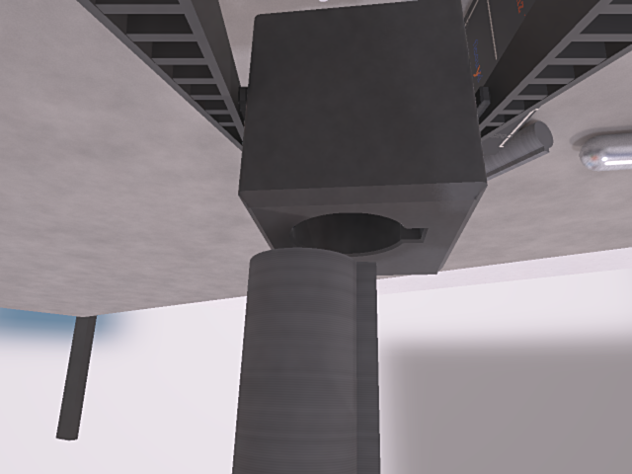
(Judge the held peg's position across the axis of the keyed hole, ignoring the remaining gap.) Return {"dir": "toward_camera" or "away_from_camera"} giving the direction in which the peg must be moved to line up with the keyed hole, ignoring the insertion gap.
{"dir": "toward_camera"}
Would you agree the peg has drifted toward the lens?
No
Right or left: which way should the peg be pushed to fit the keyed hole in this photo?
It should be pushed to the right.
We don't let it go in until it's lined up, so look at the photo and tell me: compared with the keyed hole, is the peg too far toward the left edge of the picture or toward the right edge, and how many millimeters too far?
Toward the left edge, 9.8 mm
